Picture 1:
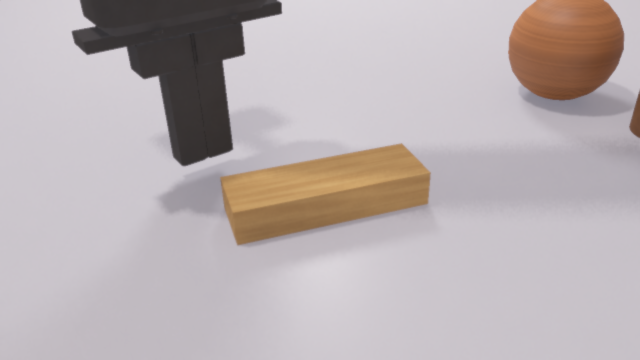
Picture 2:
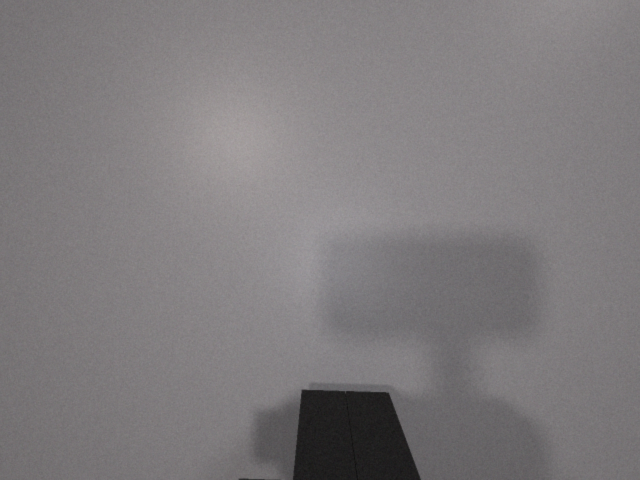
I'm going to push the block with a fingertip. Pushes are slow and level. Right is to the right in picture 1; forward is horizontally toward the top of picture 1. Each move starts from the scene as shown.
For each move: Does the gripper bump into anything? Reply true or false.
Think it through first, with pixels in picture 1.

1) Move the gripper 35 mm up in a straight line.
Path of the gripper's tip: [203, 156] to [194, 91]
Height above the table: 9 mm to 44 mm
Nothing is in the way.
Answer: false

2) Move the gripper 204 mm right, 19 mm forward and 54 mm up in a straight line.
Path of the gripper's tip: [203, 156] to [626, 26]
Height above the table: 9 mm to 63 mm
Nothing is in the way.
Answer: false
